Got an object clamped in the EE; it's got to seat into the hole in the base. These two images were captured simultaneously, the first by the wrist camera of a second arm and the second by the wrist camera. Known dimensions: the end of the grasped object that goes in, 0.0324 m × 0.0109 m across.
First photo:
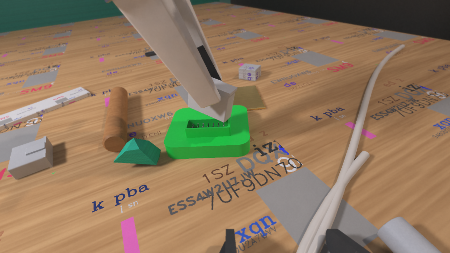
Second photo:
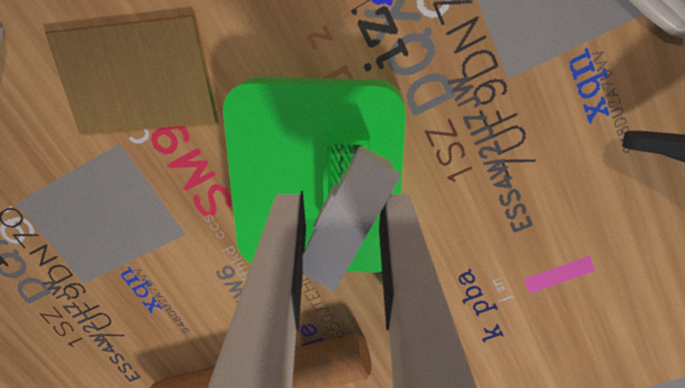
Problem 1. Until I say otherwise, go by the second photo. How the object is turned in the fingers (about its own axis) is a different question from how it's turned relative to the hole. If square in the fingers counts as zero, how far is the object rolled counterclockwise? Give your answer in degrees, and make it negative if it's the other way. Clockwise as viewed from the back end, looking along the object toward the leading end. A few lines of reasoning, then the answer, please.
Across its leading end, its midline runs from [333, 192] to [366, 210]
Square in the fingers, that would run from [331, 201] to [368, 201]
So it's rolled about 28° clockwise
Final answer: -28
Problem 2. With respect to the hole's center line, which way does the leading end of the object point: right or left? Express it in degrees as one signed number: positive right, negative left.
0
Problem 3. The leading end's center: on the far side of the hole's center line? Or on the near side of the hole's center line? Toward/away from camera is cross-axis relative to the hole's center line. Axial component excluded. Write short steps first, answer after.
The second photo: leading end at [350, 201], hole at [345, 193]
The first photo: leading end at [209, 111], hole at [207, 123]
Let g be the gap along the axis, d the offset away from the second photo's camera, and s the offset to the right in the second photo
s ≈ 2.0 mm
In the second photo it looks 2.1 mm out along the axis: 0.41 g + 0.91 d - 0.01 s = 2.1
In the first photo it looks 8.6 mm out along the axis: 0.83 g + 0.19 d - 0.52 s = 8.6
Solving: g = 12.4 mm, d = -3.2 mm
Final answer: Near side
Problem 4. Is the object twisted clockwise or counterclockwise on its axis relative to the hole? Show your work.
Across its leading end, its midline runs from [333, 192] to [366, 210]
Matched to the hole, that would run from [331, 200] to [368, 202]
So it's rolled about 27° clockwise
Final answer: Clockwise
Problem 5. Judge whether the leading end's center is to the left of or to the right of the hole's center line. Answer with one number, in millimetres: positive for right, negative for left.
2.0
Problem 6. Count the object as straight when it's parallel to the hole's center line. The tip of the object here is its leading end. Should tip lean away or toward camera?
toward
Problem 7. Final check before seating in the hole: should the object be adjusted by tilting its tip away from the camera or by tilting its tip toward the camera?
It should be adjusted by tilting its tip 12° toward the camera.
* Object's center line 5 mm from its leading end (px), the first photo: [209, 105]
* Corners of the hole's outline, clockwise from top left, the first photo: [188, 120], [228, 118], [228, 126], [186, 128]
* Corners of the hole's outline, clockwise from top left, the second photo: [327, 143], [364, 145], [361, 238], [328, 236]
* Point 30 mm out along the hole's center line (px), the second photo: [335, 238]
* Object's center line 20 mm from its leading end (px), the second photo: [347, 219]
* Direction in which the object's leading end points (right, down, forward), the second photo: [0.05, -0.21, 0.98]
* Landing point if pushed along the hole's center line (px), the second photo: [353, 185]
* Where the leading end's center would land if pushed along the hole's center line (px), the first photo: [211, 124]
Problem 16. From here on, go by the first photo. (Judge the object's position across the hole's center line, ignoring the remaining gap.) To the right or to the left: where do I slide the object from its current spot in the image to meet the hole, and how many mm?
To the left, 2.4 mm
